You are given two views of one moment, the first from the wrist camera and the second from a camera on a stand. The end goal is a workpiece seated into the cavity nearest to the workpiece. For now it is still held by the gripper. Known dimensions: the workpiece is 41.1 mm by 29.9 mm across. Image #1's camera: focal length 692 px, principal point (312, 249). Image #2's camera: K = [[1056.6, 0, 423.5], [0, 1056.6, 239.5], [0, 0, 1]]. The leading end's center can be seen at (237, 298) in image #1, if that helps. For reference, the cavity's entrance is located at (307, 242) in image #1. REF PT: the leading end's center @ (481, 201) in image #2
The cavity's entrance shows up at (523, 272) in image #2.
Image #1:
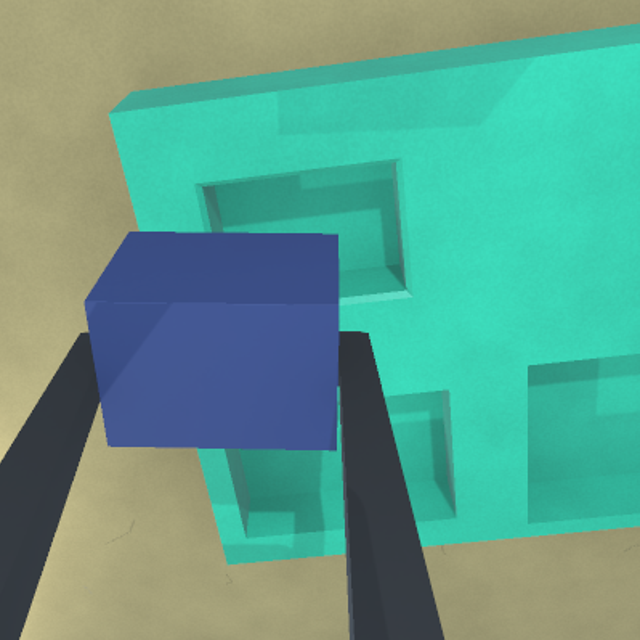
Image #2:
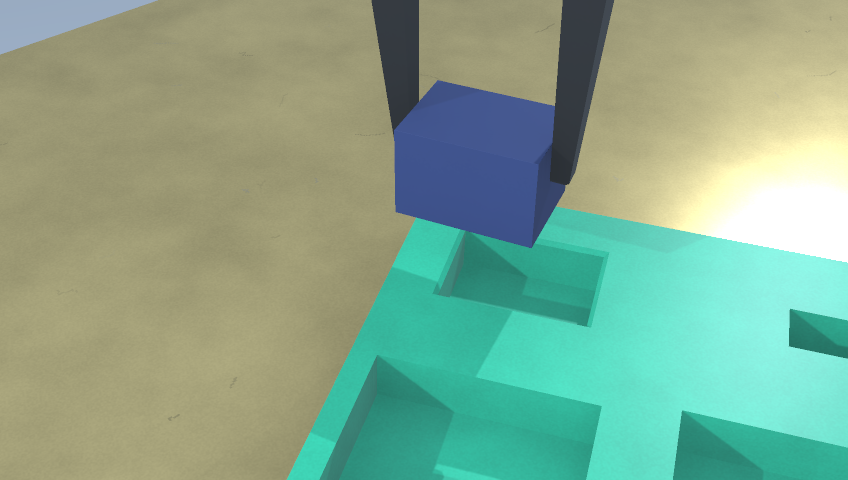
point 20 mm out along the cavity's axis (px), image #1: (307, 284)
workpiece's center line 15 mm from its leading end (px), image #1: (226, 339)
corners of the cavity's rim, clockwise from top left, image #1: (201, 188), (396, 164), (407, 293), (228, 313)
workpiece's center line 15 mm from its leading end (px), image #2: (483, 158)
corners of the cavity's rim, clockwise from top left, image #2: (465, 226), (604, 253), (587, 323), (437, 291)
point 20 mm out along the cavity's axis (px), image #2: (529, 219)
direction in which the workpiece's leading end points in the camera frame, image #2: [0.00, 0.79, 0.61]
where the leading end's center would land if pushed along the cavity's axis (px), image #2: (476, 262)
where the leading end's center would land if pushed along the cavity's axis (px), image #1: (246, 249)
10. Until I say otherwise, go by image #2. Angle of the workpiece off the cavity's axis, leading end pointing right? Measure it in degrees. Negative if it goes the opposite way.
+1
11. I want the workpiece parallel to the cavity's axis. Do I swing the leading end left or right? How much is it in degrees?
1° left
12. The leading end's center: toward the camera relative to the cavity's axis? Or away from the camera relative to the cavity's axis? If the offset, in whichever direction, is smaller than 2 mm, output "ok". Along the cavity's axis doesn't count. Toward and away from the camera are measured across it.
away
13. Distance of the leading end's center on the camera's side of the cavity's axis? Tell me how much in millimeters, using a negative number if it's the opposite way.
-2.5
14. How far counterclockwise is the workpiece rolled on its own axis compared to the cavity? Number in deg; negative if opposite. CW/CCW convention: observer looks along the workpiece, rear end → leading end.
-8
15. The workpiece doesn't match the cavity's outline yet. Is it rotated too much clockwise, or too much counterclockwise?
It's rotated too much clockwise.
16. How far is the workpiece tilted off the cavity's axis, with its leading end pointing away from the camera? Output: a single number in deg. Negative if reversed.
-1
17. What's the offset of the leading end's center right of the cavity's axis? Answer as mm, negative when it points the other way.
-14.3
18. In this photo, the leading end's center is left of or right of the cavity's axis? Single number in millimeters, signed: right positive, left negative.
-14.3
